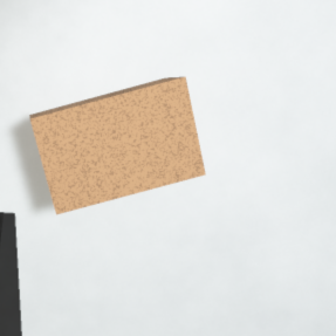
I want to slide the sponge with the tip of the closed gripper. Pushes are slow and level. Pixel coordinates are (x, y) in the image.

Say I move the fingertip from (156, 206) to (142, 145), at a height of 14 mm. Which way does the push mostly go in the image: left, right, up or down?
up

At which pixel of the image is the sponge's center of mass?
(113, 143)

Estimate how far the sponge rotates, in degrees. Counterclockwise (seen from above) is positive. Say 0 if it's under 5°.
17
